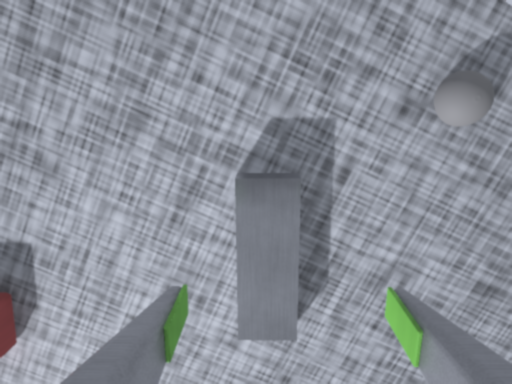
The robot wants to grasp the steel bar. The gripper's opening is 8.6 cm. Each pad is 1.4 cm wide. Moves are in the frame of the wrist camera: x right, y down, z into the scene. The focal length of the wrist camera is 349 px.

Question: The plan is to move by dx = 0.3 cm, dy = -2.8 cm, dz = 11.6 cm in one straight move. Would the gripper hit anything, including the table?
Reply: Yes
